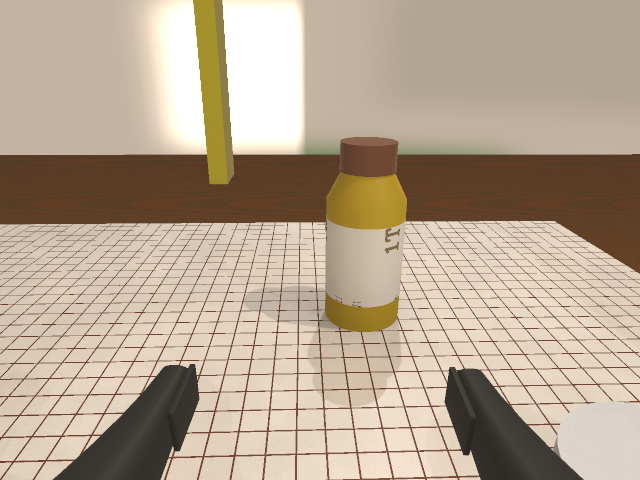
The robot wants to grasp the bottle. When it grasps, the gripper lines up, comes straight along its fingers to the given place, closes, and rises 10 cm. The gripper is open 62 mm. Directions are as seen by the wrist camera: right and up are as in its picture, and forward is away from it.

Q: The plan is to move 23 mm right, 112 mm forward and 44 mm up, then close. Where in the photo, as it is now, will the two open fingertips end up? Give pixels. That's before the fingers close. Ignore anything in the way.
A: [305, 222] and [428, 223]

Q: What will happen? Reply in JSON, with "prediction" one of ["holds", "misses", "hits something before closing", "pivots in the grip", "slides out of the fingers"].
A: {"prediction": "holds"}
